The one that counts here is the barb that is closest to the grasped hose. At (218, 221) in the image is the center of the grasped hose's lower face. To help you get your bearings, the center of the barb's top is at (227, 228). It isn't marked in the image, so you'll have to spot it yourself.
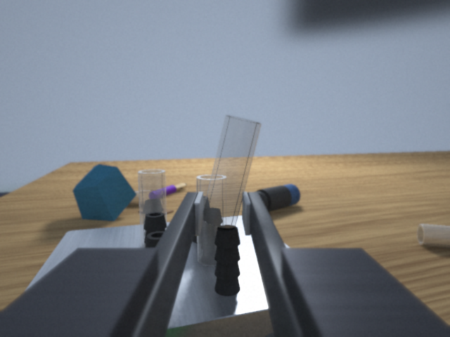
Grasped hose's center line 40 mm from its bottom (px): (240, 133)
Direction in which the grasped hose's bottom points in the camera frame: [-0.23, 0.96, 0.13]
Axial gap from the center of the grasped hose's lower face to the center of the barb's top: 2 mm
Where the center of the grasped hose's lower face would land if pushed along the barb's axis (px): (218, 225)
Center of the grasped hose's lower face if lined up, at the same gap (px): (227, 223)
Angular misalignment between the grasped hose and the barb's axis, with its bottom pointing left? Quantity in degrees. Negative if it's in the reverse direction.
13.4
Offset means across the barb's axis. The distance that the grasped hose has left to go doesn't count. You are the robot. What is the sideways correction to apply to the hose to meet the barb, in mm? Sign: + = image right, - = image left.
+4 mm
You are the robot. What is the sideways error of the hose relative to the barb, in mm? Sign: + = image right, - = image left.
-4 mm
